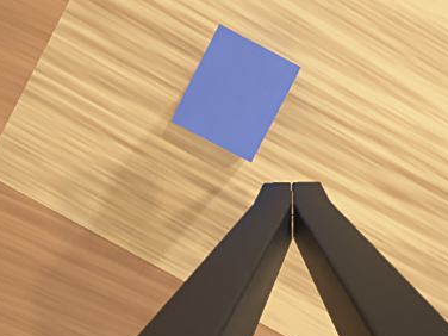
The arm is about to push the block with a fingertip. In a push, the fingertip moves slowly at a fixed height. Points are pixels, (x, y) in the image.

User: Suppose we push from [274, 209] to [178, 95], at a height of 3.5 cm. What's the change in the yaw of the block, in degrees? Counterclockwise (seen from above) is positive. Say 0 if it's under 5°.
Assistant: -50
